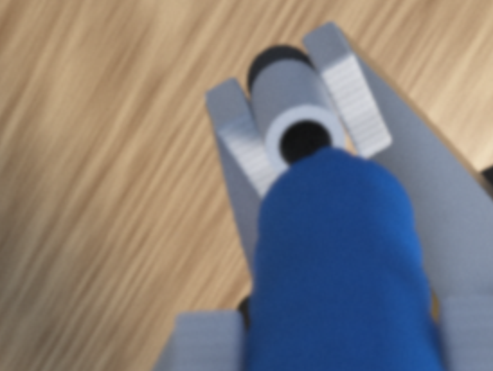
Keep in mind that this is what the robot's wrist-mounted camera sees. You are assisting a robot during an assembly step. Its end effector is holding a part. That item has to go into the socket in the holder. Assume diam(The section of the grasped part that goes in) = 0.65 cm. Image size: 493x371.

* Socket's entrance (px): [305, 145]
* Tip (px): [333, 171]
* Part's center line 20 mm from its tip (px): [337, 252]
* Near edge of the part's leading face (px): [324, 146]
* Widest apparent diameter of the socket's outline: 52 px
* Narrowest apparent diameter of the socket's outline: 48 px
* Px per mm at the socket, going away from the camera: 7.1
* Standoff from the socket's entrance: 11.4 mm
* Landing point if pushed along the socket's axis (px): [316, 130]
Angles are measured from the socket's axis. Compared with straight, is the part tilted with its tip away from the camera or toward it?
It's tilted with its tip away from the camera.
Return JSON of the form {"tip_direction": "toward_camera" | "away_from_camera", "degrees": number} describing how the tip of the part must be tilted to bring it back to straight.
{"tip_direction": "toward_camera", "degrees": 7}
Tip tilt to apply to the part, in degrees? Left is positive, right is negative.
+8°
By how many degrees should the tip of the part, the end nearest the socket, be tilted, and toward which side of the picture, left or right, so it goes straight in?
8° to the left
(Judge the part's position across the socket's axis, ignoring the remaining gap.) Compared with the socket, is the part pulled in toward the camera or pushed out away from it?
Pulled in
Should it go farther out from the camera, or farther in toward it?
Farther out from the camera, 1.3 mm.
